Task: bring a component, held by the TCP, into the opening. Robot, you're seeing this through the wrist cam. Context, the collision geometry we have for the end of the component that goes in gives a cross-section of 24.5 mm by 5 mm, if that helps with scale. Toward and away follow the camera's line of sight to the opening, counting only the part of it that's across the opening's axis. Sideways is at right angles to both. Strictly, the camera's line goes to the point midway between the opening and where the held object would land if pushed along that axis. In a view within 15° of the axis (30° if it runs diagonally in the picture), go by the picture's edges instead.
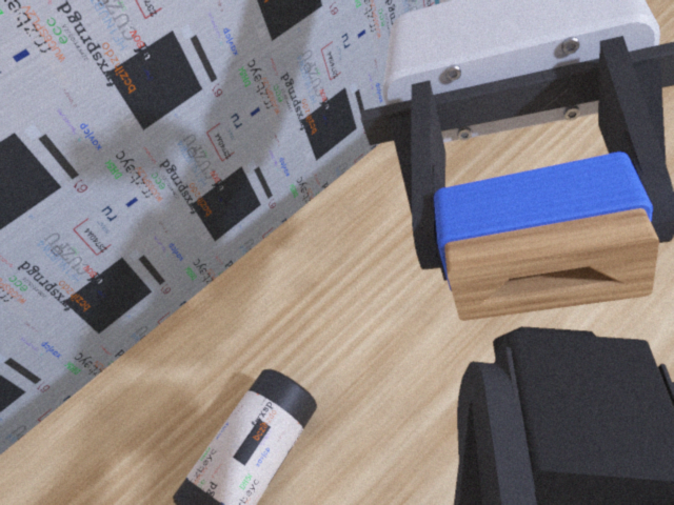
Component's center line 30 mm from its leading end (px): [587, 474]
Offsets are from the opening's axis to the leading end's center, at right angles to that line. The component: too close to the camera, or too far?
Too far
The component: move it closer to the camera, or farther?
Closer
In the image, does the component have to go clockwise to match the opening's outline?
No.
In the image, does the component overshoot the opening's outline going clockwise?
Yes.
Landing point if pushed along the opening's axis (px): [543, 294]
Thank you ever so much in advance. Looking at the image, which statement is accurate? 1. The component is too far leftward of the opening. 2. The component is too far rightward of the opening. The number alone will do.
1
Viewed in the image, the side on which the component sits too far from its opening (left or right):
Left
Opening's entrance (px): [549, 283]
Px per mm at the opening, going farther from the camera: 2.8
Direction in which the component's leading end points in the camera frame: [0.08, -0.73, 0.68]
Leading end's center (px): [553, 335]
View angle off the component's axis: 55°
